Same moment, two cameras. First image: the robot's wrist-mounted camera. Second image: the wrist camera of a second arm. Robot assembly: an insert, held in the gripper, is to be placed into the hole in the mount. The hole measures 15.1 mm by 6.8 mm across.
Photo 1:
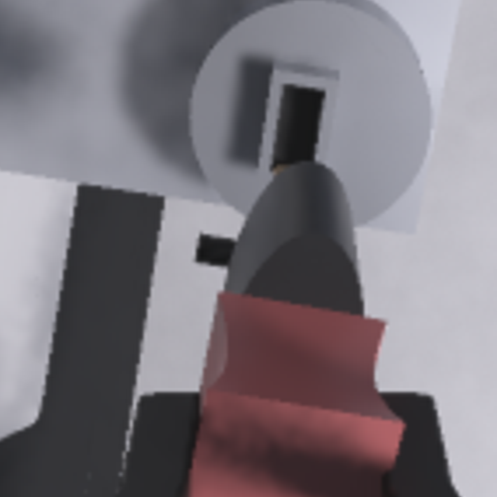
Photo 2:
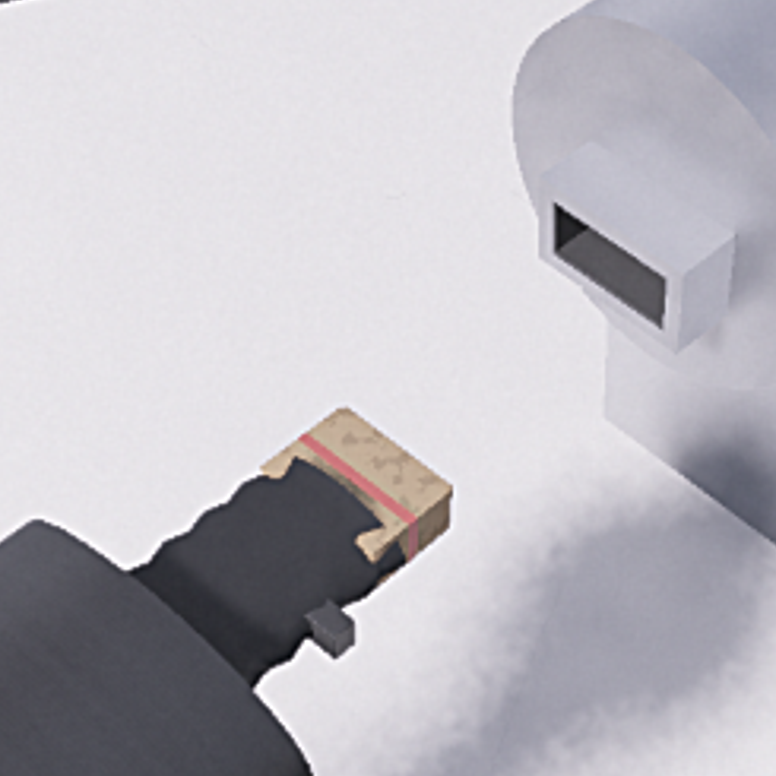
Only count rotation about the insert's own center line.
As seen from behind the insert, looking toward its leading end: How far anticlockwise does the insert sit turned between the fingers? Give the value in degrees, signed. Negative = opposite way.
-11
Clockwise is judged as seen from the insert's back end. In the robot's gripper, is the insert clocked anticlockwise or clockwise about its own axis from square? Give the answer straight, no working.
Clockwise
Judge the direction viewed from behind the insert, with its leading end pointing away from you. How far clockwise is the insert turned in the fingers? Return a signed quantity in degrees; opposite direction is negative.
11
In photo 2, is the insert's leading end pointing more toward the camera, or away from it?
Away
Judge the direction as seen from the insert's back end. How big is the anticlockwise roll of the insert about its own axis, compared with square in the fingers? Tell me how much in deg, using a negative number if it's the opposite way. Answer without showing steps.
-11
